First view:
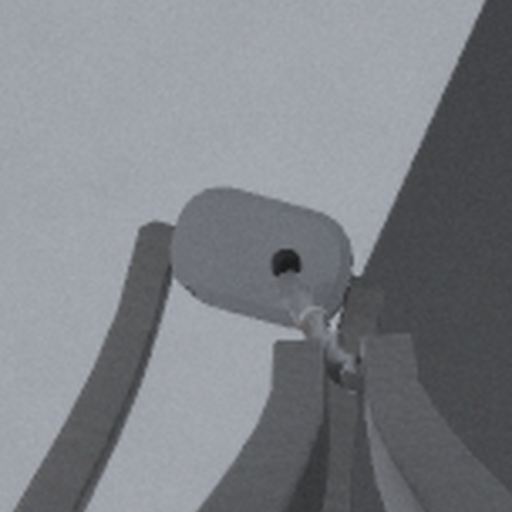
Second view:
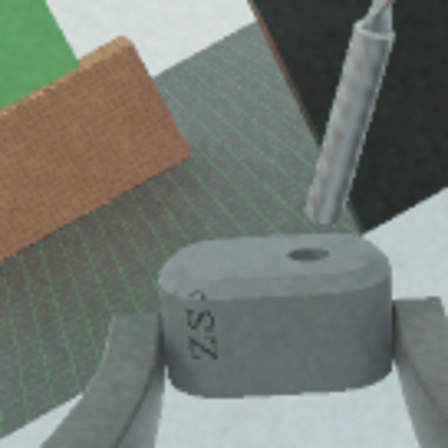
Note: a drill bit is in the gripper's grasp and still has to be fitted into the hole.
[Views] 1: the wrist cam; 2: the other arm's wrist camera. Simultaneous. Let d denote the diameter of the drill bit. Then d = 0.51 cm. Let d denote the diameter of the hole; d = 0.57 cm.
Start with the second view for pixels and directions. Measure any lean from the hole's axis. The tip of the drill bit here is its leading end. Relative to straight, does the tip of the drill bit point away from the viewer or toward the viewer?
away
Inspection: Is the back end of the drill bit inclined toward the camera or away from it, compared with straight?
The back end is inclined 14° toward the camera.
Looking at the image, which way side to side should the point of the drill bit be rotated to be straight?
Right
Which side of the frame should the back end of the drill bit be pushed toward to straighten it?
Left
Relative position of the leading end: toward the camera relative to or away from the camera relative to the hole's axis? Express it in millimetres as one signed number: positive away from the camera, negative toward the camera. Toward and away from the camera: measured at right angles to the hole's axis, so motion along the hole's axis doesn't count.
-4
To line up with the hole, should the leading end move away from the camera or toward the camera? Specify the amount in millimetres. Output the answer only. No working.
Away, 4 mm
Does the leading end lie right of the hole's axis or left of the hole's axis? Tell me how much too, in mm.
Right, 2 mm
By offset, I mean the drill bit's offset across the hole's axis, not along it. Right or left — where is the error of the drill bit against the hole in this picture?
Right
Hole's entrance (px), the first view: [286, 264]
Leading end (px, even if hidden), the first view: [289, 285]
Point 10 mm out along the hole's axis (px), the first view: [283, 257]
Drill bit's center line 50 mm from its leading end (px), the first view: [340, 359]
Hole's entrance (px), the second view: [308, 254]
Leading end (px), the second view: [322, 217]
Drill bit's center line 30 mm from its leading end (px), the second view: [380, 10]
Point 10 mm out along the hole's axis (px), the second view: [305, 185]
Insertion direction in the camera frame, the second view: [0.04, 0.90, 0.44]
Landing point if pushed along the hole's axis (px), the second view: [324, 263]
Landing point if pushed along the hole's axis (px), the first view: [290, 288]
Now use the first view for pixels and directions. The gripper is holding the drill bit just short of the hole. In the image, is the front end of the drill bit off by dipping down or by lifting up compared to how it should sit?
up
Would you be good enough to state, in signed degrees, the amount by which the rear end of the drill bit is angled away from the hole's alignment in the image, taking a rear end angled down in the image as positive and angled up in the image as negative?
+17°
